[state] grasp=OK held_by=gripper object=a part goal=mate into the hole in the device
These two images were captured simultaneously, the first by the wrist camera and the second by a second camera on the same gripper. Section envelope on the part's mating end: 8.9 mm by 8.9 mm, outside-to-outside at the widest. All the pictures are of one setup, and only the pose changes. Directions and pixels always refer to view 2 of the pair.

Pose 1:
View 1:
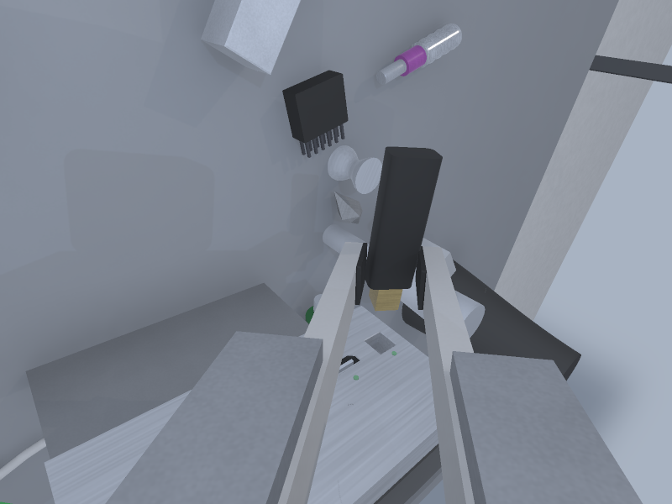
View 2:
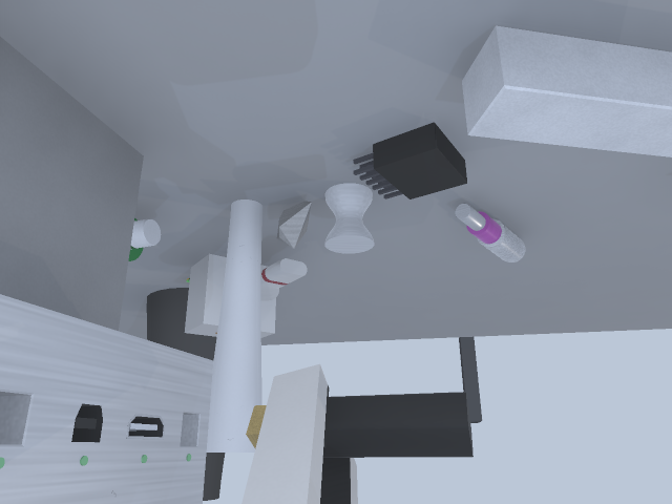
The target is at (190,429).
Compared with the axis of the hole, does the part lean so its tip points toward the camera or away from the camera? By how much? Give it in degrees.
0 deg
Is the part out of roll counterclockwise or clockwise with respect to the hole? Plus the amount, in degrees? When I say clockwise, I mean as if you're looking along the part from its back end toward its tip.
Clockwise, 30 deg
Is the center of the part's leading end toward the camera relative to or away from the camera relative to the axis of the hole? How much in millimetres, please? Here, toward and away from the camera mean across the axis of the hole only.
Toward, 4.0 mm
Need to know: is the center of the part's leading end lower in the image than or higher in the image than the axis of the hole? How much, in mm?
Lower, 0.2 mm
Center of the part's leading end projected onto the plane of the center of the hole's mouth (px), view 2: (183,430)
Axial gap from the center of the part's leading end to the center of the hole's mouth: 22.5 mm

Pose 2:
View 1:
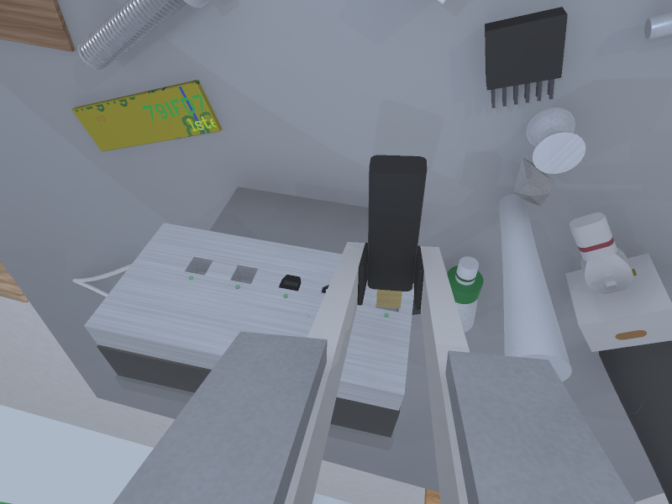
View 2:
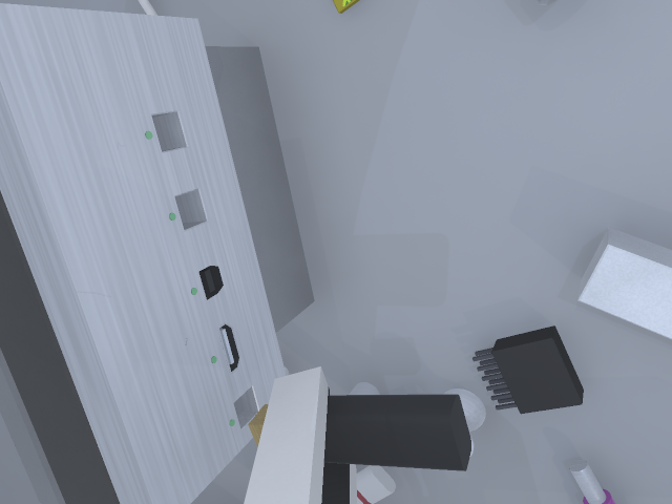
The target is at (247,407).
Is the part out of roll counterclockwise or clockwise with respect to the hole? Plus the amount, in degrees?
Counterclockwise, 4 deg
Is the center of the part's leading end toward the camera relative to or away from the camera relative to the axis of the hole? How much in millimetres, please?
Toward, 6.3 mm
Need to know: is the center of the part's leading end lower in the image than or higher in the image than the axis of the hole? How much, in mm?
Lower, 4.8 mm
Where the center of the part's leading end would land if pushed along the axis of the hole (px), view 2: (231,422)
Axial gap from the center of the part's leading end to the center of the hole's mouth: 11.0 mm

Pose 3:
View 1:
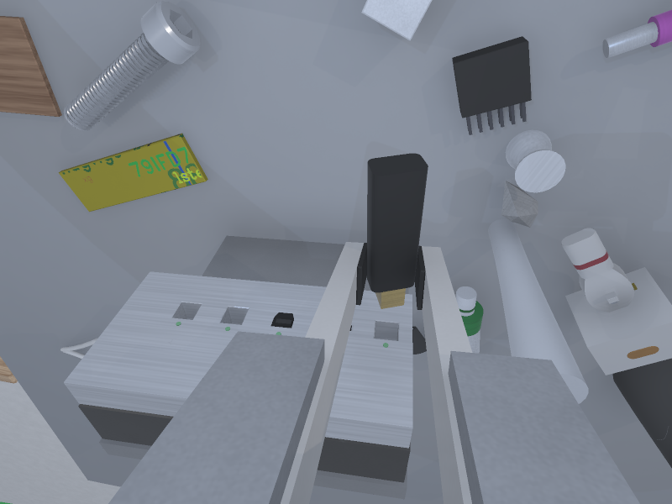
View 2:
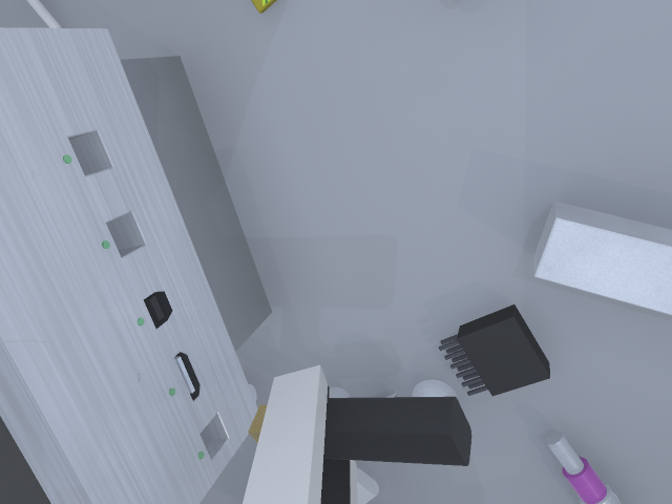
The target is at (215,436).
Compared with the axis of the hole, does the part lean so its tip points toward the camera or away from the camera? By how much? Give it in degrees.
Away, 4 deg
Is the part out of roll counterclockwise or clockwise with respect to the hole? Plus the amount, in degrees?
Counterclockwise, 19 deg
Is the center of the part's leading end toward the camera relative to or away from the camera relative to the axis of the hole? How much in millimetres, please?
Away, 2.7 mm
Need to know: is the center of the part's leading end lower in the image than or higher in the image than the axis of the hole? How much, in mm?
Higher, 2.3 mm
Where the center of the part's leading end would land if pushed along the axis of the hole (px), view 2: (221,427)
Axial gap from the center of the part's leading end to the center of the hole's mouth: 13.7 mm

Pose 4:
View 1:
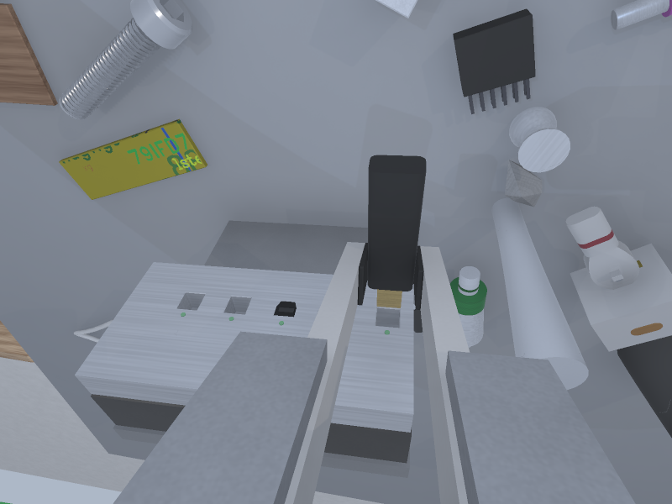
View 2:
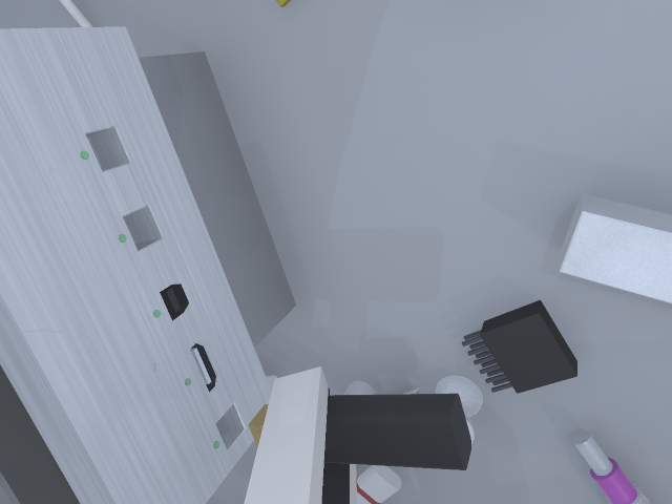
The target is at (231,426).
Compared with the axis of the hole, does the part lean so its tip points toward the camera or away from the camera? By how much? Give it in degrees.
0 deg
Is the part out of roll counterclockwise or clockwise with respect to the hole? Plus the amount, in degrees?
0 deg
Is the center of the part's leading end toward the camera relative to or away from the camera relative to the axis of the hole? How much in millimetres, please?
0.0 mm
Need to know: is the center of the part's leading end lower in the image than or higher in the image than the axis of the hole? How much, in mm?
0.0 mm
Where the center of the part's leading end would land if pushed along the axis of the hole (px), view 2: (231,426)
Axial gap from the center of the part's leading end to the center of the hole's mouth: 10.9 mm

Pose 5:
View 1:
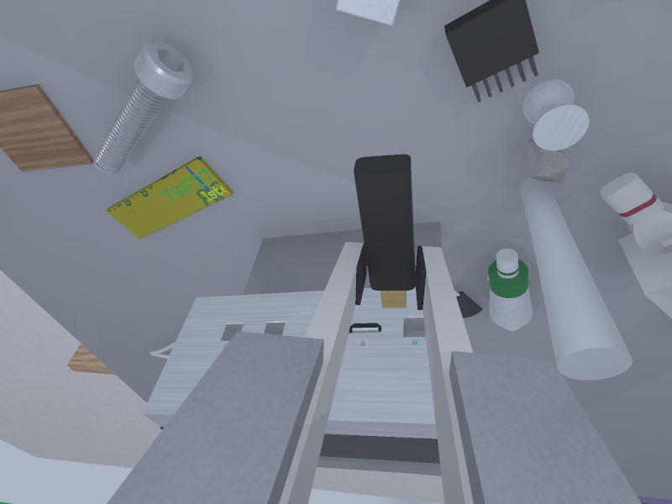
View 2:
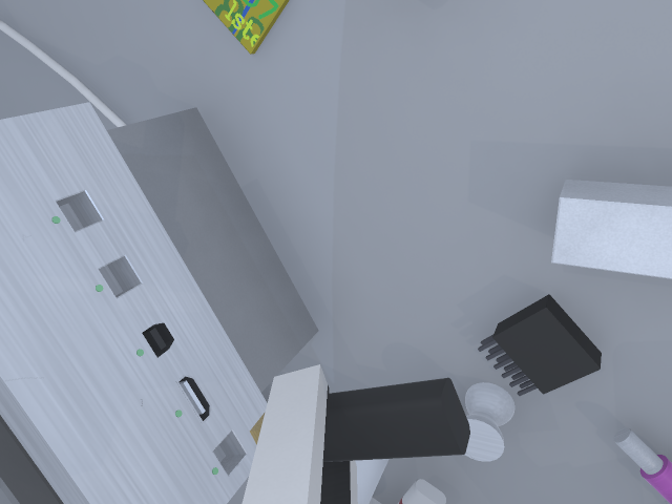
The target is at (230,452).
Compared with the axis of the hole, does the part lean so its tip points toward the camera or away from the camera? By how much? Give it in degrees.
Toward, 7 deg
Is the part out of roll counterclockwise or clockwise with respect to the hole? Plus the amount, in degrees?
0 deg
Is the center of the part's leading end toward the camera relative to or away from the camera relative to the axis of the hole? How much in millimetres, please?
Toward, 3.3 mm
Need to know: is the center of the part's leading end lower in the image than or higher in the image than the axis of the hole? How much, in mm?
Higher, 4.4 mm
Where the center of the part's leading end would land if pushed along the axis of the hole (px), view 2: (221,438)
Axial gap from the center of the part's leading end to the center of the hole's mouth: 18.7 mm
